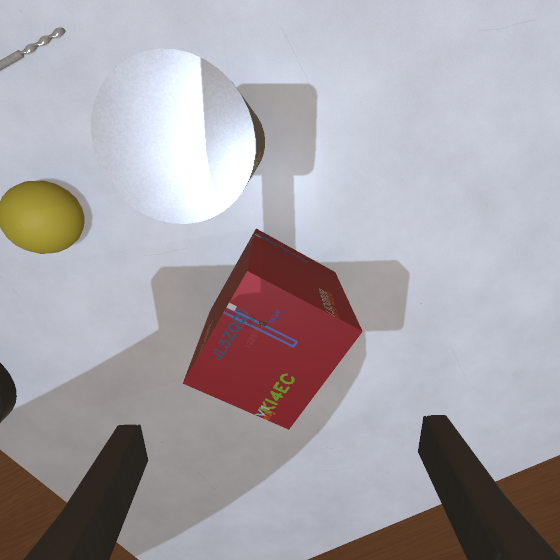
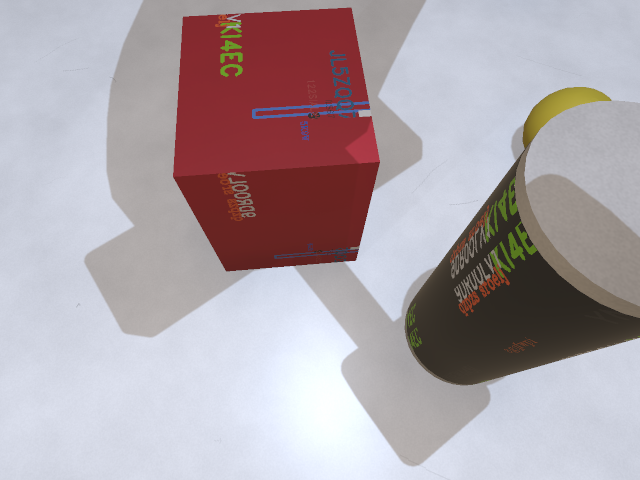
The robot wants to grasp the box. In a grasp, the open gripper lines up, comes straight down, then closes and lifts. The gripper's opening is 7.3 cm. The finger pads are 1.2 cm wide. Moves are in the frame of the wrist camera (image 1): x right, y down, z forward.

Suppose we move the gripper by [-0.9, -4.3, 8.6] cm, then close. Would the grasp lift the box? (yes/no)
no
